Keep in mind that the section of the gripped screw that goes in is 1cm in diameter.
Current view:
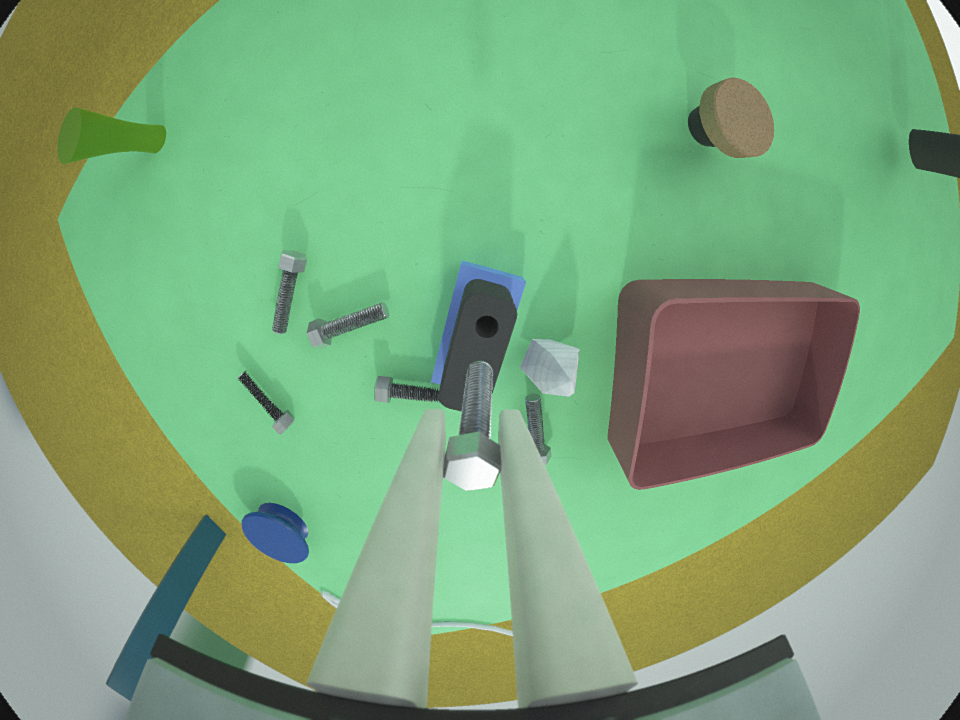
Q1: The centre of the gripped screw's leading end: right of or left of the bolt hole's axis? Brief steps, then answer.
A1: Tip at (480, 371), bolt hole at (486, 326)
Gap along the axis ≈ 27.1 mm
Pushed straight in, it lands at (479, 345)
Its miss has a component of 7.9 px left
Scale that way ≈ 2.24 px/mm
Offset = 7.9 / 2.24 = 3.5 mm
Answer: Left

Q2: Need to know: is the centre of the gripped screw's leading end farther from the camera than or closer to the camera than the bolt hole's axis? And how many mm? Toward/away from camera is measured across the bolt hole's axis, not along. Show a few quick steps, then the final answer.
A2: Tip at (480, 371), bolt hole at (486, 326)
Gap along the axis ≈ 27.1 mm
Pushed straight in, it lands at (479, 345)
Its miss has a component of 18.3 px farther from the camera
Scale that way ≈ 2.11 px/mm
Offset = 18.3 / 2.11 = 8.7 mm
Answer: Farther, 8.7 mm

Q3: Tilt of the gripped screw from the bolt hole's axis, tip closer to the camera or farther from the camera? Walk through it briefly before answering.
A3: If it were straight, the gripped screw would be seen about 25° from end-on
It's seen about 35° from end-on
Its back end leans 35 - 25 = 10° farther from the camera, so its tip points closer to the camera
Answer: Closer

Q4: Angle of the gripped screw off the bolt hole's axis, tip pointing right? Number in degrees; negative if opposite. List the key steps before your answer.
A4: Tip at (480, 371)
30 mm back along its center line: (475, 425)
If it were straight, that would be at (480, 412)
The difference has a component of 6.2 px left
At about 3.19 px/mm, that's 6.2 / 3.19 = 1.9 mm
Its back end leans asin(1.9 / 30) = 4° that way, so its tip points right
Answer: 4

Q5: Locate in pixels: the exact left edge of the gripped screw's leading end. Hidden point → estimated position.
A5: (467, 371)
